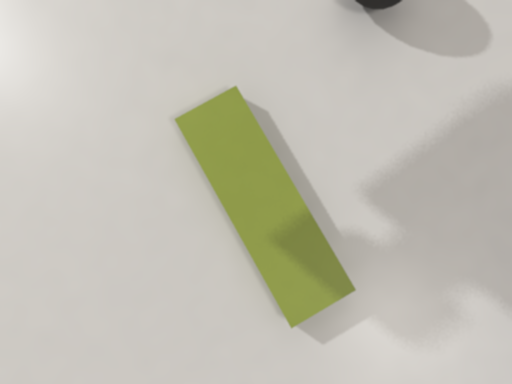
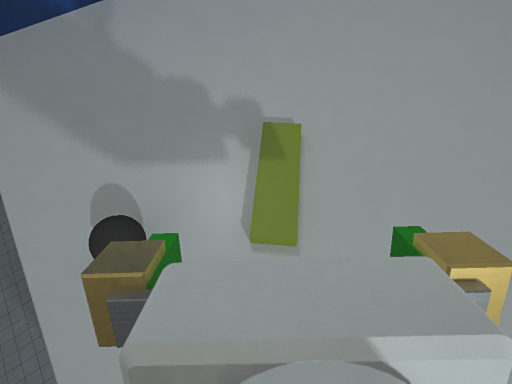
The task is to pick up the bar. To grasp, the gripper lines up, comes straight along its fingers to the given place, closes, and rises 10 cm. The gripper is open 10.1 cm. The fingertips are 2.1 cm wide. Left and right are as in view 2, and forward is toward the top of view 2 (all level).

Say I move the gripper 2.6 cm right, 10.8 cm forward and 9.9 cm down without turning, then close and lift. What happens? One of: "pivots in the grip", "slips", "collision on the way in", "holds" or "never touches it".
holds

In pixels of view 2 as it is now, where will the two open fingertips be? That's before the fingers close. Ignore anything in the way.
[248, 178] and [357, 175]

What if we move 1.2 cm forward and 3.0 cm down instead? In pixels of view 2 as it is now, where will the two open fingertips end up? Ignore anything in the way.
[196, 249] and [367, 244]

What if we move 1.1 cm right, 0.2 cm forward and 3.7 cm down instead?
[215, 270] and [387, 265]

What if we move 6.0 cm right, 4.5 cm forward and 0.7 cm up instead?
[299, 166] and [489, 160]

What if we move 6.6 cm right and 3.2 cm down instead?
[309, 269] and [488, 265]
